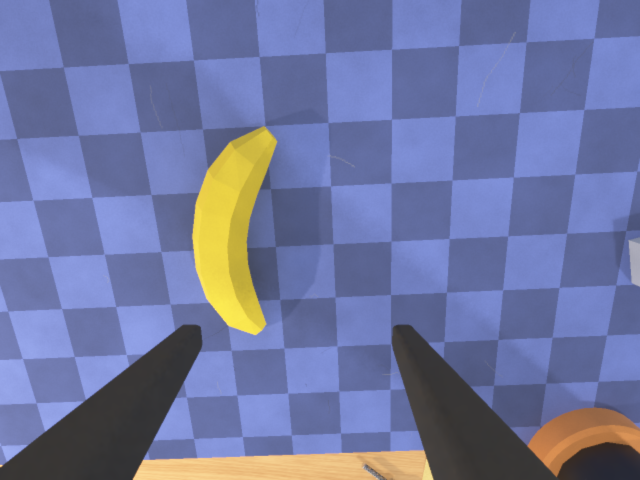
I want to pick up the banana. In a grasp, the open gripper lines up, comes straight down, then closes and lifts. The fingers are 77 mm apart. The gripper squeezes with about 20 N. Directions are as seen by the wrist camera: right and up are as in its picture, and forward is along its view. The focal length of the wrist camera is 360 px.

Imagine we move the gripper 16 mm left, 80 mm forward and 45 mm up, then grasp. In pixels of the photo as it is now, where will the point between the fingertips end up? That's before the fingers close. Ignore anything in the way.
[279, 229]

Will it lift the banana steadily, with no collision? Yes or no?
No

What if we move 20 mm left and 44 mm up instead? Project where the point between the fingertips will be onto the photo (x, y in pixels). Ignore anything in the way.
[248, 227]

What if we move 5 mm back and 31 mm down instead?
[296, 419]
